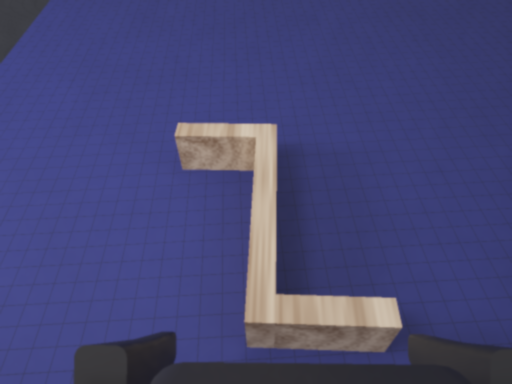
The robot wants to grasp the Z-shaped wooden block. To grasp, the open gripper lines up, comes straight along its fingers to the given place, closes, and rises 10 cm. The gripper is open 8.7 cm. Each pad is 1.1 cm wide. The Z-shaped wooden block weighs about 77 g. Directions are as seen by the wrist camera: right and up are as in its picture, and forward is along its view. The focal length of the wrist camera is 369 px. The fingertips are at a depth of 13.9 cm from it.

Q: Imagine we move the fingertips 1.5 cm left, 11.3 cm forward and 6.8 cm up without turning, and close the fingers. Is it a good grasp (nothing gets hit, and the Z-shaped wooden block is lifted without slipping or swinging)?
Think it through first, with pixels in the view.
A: Open fingertips: [190, 177] and [318, 177]
Their height above the table: 2.1 cm
Way in: clear.
The fingers overlap it by 2.1 cm from their tips.
Width at the pads: 1.5 cm
Once gripped, the pads press on it head-on.
Weight: about 77 g
Center of mass: [264, 218]
The pads can hold that.
Answer: Yes

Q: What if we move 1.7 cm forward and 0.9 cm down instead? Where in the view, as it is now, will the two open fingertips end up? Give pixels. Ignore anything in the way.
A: [185, 349] and [391, 351]

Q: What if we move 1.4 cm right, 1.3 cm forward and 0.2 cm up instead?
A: [217, 328] and [429, 330]

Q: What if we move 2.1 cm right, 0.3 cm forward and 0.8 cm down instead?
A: [233, 362] and [460, 364]
